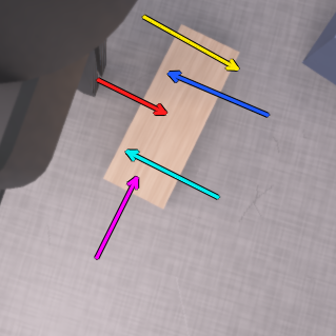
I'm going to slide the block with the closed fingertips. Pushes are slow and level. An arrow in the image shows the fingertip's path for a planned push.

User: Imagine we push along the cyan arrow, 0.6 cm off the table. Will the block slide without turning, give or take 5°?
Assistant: No.
